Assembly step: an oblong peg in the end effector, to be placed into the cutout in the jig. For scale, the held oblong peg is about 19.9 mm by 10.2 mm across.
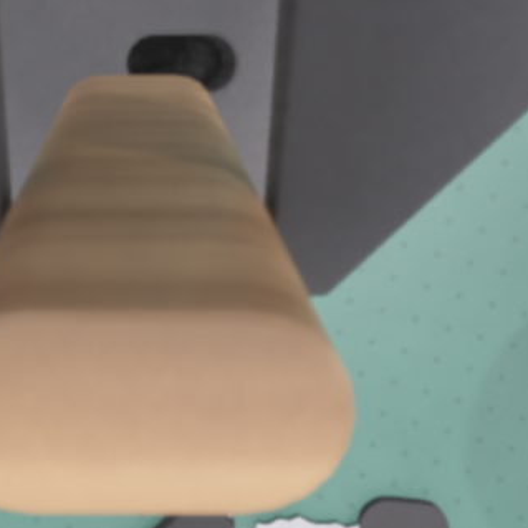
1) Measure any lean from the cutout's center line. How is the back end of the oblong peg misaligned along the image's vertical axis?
Tilted down
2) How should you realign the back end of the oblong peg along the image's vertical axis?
Tilt it up
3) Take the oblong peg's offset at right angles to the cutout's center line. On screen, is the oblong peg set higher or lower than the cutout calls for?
lower
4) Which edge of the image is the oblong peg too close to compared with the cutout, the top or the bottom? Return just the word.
bottom
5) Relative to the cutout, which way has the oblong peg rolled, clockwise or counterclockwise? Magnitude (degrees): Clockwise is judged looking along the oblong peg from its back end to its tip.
0°
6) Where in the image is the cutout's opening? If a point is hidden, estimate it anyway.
(181, 63)
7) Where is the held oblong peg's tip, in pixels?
(138, 114)
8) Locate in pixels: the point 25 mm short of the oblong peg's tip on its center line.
(138, 149)
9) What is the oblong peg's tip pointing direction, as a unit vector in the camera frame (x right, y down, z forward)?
[0.00, -0.27, 0.96]
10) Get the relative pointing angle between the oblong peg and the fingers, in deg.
74°
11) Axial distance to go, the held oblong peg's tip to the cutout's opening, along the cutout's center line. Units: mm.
Hard to tell from nearly end-on: about 50 to 70 mm. A side view would settle it.
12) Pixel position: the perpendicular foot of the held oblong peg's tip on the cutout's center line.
(198, 69)
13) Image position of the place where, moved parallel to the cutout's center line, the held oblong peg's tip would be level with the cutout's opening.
(138, 95)
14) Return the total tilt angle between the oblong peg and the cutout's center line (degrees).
5°
